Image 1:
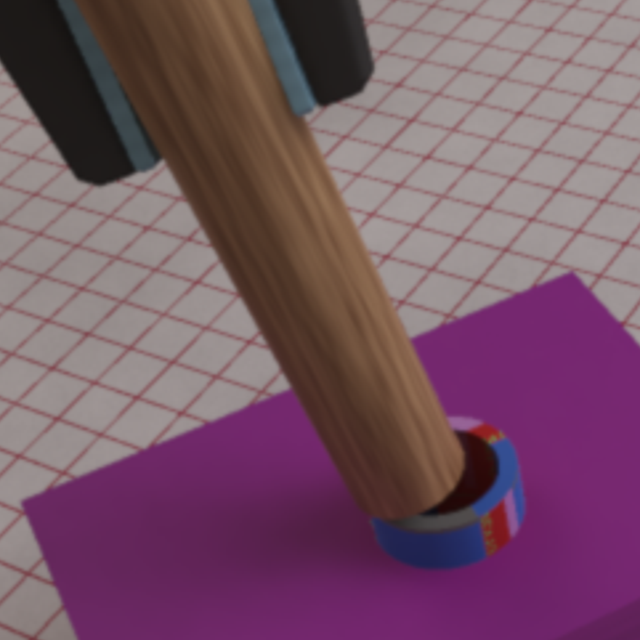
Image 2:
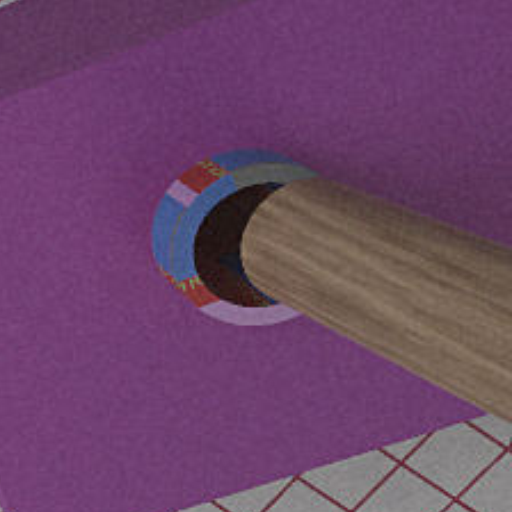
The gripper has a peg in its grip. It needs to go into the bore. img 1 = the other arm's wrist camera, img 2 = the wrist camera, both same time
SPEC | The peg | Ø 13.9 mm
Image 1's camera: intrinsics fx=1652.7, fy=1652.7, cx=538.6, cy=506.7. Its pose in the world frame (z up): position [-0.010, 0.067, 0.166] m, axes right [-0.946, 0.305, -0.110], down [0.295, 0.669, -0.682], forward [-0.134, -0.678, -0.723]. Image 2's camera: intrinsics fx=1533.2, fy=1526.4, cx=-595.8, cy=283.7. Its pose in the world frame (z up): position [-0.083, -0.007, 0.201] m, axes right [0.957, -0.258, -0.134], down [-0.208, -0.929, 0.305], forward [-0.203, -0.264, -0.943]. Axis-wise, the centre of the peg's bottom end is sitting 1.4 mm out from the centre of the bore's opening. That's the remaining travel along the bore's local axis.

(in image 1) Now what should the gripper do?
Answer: Swing the peg's tail end 10 degrees right, pivoting on its tip. Shift the peg 3.7 mm right and 0.6 mm farther from the camera. Then push it straight in.
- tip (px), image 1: [407, 473]
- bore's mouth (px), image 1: [439, 471]
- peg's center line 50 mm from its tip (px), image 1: [228, 125]
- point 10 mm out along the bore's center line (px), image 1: [425, 409]
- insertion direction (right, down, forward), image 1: [0.11, 0.68, 0.72]
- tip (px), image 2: [304, 240]
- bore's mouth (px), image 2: [262, 245]
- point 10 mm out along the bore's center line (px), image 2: [300, 272]
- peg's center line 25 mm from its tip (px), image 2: [467, 314]
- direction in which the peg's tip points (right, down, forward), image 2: [-0.04, -0.30, 0.95]
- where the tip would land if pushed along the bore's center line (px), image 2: [299, 236]
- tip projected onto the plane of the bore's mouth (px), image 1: [409, 482]
